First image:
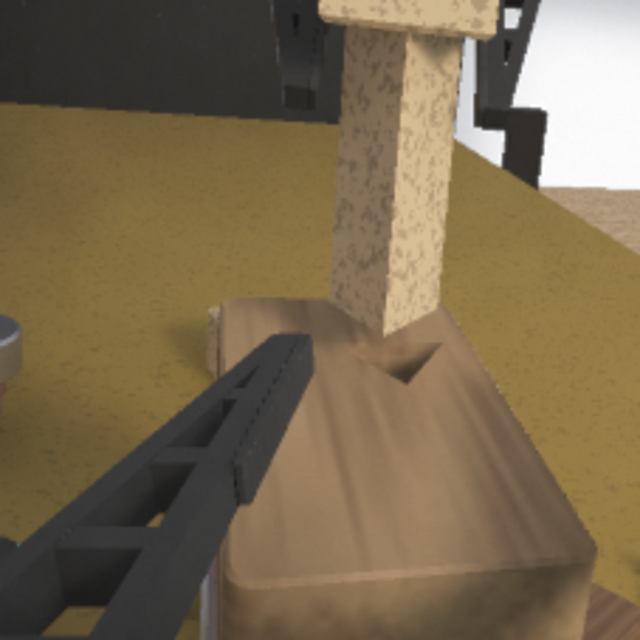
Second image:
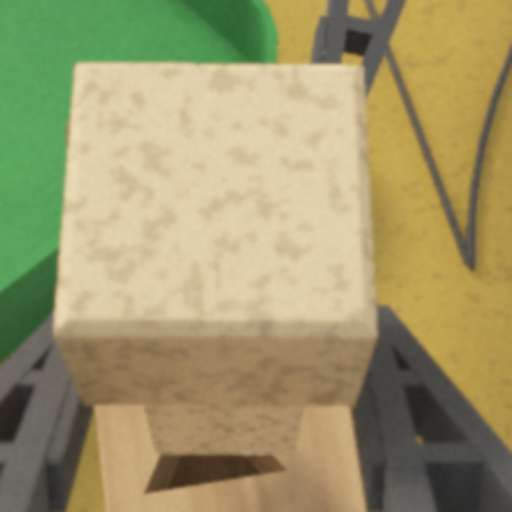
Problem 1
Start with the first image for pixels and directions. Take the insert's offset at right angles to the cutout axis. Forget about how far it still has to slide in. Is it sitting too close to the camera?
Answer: Yes

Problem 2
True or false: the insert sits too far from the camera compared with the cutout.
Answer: False

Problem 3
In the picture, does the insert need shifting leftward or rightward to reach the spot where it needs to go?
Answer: It needs shifting rightward.

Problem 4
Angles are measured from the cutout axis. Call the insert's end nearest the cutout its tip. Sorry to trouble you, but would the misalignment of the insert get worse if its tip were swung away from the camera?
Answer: No

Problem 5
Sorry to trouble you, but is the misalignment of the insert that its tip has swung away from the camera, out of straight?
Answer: No
